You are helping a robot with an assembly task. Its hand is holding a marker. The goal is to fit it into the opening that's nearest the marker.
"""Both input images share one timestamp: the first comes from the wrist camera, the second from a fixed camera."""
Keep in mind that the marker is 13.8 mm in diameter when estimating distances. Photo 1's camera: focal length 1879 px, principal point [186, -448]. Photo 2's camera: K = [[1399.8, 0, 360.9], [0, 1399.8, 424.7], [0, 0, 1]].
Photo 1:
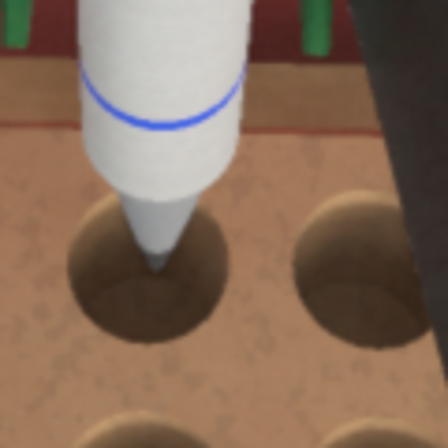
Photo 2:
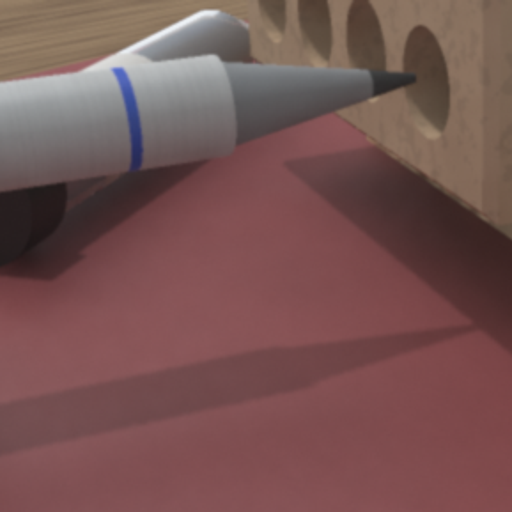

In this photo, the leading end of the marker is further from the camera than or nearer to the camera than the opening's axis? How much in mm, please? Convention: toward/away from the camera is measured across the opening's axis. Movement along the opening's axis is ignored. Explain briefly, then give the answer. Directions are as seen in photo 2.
Photo 2: leading end at [414, 77], opening at [425, 82]
Photo 1: leading end at [156, 263], opening at [148, 262]
Let g be the gap along the axis, d the offset away from photo 2's camera, and s the offset downward in photo 2
s ≈ -0.9 mm
In photo 2 it looks 1.5 mm out along the axis: 0.91 g + 0.4 d = 1.5
In photo 1 it looks 0.8 mm across the axis (right is positive): 0.96 d - 0.27 s = 0.8
Solving: g = 1.4 mm, d = 0.6 mm
Answer: 0.6 mm further
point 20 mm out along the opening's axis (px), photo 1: [149, 171]
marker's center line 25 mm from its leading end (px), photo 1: [159, 148]
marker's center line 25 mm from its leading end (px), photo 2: [250, 101]
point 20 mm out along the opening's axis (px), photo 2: [296, 102]
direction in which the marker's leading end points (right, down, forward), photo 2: [0.92, -0.21, 0.32]
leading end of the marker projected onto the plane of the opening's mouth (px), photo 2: [423, 76]
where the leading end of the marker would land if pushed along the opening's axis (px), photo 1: [155, 269]
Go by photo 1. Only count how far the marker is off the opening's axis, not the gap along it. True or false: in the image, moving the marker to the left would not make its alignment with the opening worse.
True
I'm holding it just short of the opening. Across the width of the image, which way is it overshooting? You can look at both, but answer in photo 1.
To the right.
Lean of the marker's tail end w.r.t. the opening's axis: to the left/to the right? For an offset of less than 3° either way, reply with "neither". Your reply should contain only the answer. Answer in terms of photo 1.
neither
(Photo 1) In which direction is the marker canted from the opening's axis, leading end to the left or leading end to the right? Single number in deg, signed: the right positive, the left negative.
0
